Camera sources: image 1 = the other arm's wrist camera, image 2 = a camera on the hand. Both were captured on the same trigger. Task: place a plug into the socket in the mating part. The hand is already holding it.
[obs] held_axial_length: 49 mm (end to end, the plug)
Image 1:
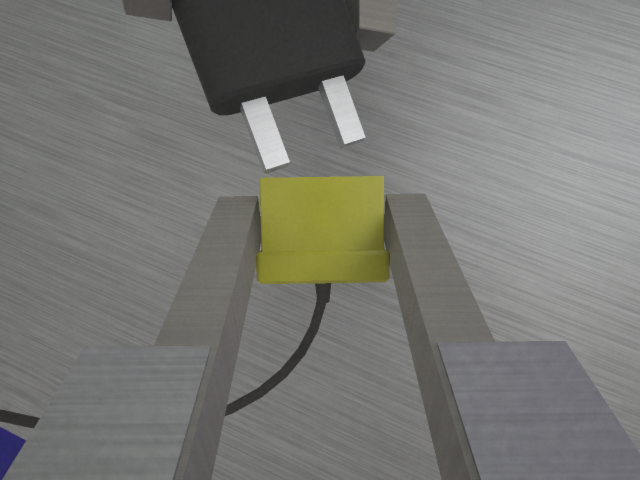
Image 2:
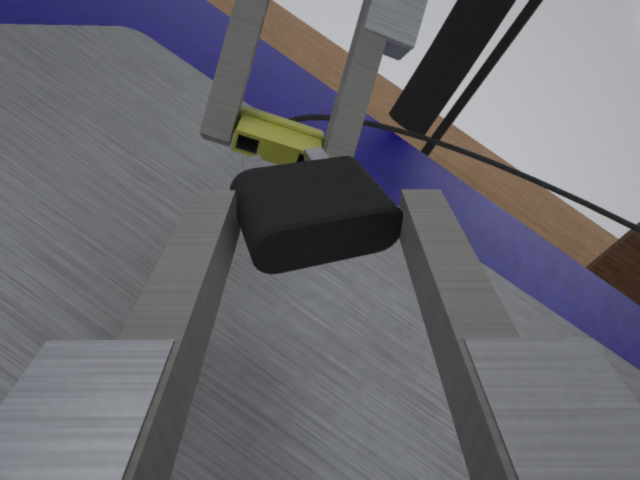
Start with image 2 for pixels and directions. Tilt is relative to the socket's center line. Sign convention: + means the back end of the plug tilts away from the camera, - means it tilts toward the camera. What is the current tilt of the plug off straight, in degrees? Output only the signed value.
+5
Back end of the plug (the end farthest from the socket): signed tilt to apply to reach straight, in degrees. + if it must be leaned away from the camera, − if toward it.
-5°
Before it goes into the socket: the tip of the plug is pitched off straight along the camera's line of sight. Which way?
Toward the lens
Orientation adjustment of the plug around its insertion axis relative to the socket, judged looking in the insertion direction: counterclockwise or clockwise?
clockwise
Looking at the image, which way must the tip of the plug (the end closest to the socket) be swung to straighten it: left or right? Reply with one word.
right
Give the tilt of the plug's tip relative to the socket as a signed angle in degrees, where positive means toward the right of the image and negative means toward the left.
-19°
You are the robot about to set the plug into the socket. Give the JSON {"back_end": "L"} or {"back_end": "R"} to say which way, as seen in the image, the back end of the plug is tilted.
{"back_end": "R"}
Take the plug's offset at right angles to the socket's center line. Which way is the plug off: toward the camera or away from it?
Toward the camera, 1.3 mm.
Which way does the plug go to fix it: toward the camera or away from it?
Away from the camera, 1.3 mm.
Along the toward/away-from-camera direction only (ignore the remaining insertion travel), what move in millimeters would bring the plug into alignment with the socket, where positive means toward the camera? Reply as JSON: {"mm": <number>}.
{"mm": -1.3}
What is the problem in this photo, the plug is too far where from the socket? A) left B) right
B
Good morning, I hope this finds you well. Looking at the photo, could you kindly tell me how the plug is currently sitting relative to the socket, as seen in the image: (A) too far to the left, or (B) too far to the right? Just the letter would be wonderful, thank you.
B
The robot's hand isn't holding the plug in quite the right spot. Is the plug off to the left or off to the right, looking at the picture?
It's off to the right.
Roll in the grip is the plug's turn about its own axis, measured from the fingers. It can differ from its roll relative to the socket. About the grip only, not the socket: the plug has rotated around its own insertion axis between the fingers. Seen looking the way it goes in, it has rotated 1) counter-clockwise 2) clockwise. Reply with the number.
2
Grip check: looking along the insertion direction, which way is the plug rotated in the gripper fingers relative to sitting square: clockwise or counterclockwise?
Clockwise
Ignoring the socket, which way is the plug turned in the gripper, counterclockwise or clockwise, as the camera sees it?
It's turned clockwise in the gripper.
